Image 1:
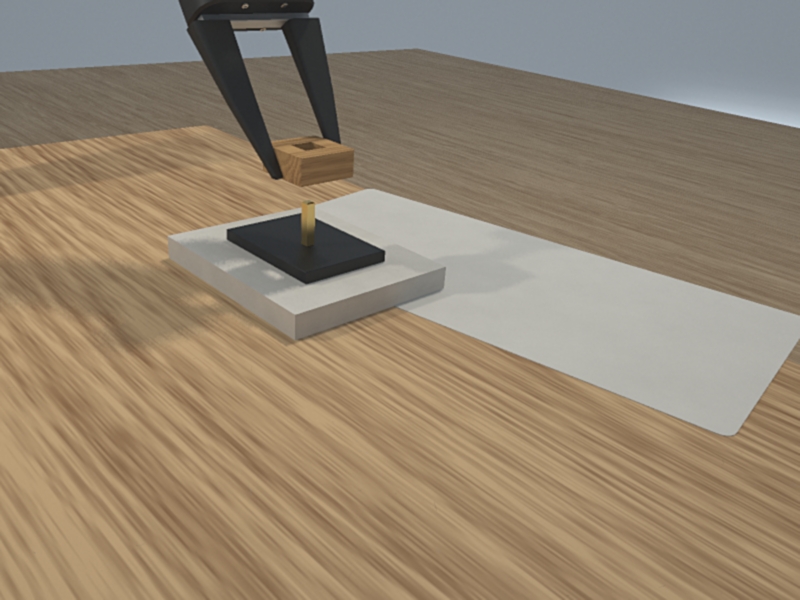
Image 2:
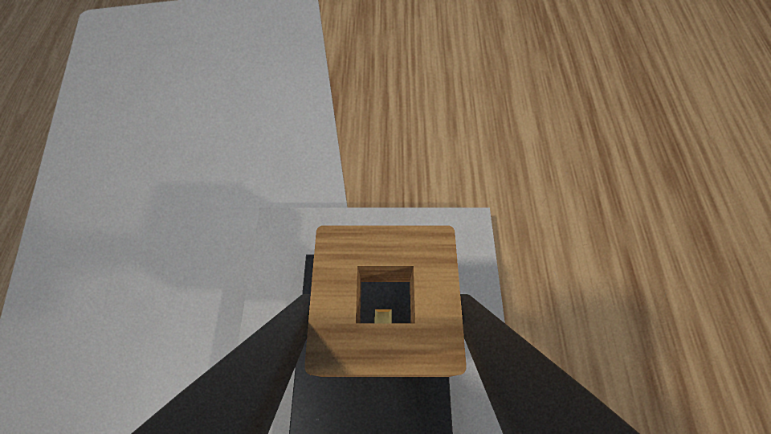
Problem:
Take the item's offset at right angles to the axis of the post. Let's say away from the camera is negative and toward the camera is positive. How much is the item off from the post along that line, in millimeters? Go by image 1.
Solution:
+0.9 mm
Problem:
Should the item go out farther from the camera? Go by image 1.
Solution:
Yes
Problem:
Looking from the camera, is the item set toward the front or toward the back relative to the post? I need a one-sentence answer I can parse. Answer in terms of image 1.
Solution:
It is set toward the front.
